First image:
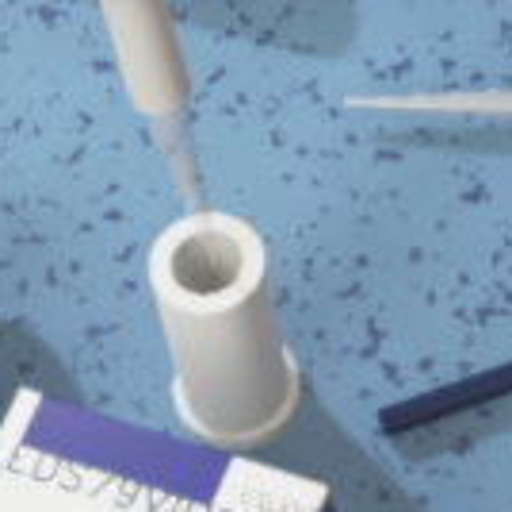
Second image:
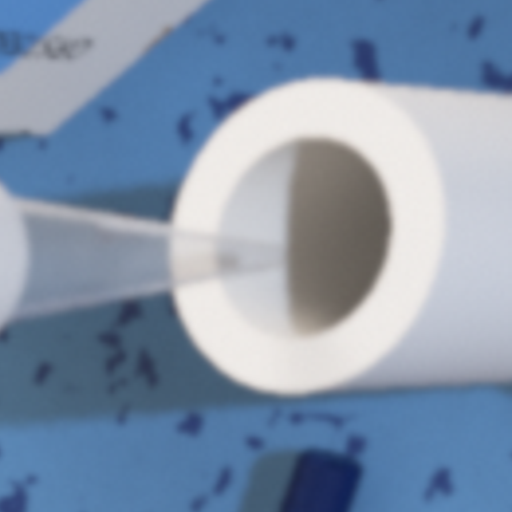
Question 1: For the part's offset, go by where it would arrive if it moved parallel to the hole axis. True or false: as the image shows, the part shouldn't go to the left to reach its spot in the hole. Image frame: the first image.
False
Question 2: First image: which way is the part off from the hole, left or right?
right
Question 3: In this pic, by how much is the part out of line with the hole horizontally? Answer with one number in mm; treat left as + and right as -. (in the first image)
-2 mm
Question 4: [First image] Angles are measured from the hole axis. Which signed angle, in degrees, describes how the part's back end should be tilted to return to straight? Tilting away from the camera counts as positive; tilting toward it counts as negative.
-8.5°
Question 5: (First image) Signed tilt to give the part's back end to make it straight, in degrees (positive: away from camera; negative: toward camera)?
-8.5°
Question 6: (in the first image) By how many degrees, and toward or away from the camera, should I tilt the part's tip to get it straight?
8.5 degrees, away from the camera.
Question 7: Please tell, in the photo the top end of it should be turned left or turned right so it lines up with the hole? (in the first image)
right
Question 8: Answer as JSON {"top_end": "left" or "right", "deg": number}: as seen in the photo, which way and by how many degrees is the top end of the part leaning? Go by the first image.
{"top_end": "left", "deg": 2.5}
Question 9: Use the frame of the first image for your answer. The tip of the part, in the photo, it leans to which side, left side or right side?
right
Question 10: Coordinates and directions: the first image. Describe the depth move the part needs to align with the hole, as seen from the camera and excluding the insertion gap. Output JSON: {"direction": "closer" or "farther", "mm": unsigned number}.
{"direction": "farther", "mm": 1}
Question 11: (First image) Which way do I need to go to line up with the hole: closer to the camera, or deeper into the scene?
Deeper into the scene.
